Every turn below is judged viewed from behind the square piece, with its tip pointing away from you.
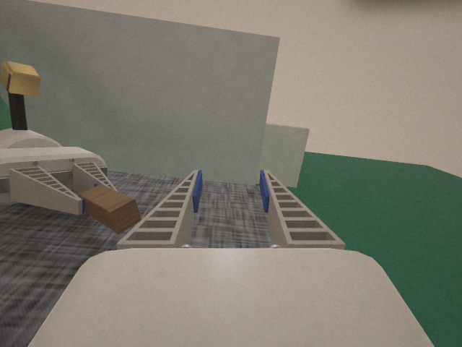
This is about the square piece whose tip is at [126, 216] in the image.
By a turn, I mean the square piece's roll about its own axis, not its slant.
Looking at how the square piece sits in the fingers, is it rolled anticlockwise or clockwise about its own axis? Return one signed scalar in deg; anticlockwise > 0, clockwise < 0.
-17

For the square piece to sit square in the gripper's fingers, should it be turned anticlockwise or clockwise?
Anticlockwise
